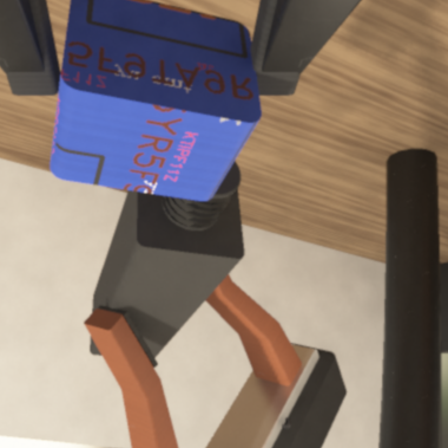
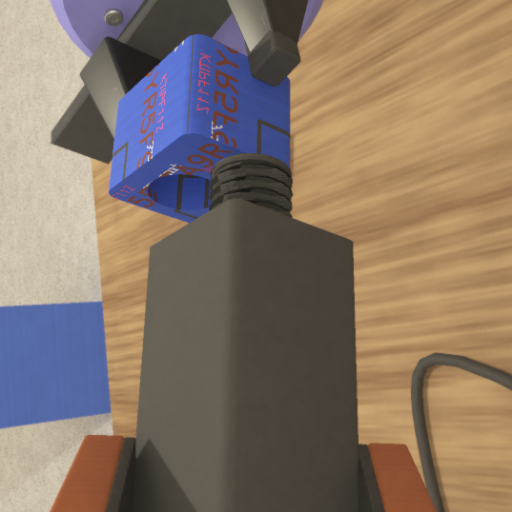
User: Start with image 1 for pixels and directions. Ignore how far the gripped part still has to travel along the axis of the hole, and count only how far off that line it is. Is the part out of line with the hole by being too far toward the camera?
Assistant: No
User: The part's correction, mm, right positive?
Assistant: -22.5 mm
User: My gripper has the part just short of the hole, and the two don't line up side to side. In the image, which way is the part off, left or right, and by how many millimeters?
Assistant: Right, 22.5 mm
